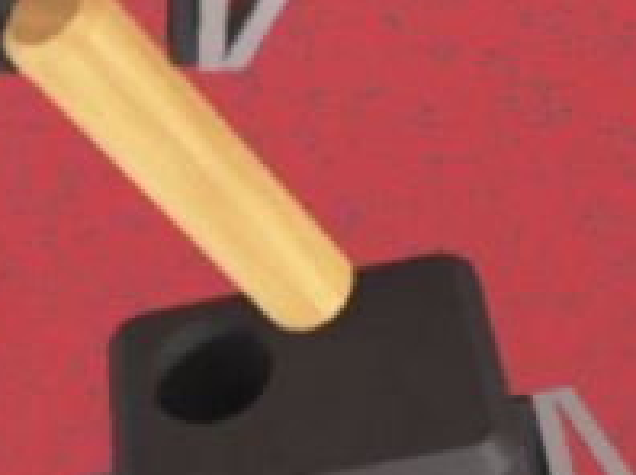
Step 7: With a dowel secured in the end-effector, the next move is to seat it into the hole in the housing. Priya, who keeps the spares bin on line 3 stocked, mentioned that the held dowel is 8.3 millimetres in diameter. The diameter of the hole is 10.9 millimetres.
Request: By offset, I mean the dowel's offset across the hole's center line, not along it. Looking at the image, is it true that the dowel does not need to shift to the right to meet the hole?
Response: Yes

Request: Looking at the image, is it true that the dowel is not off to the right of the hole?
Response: No

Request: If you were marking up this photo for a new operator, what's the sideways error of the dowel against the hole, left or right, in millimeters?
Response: Right, 10.6 mm

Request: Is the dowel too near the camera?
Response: No

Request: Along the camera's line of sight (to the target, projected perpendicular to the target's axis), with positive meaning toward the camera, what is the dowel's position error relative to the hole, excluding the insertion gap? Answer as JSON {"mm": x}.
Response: {"mm": -3.7}

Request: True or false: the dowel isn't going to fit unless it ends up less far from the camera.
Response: True

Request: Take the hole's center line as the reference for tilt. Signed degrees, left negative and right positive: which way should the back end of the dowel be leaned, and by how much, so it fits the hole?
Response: +17°

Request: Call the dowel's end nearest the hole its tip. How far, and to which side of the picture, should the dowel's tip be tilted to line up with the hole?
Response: 17° to the left

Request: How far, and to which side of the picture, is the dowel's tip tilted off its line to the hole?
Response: 17° to the right

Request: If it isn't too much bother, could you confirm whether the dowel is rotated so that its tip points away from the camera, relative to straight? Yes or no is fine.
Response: Yes
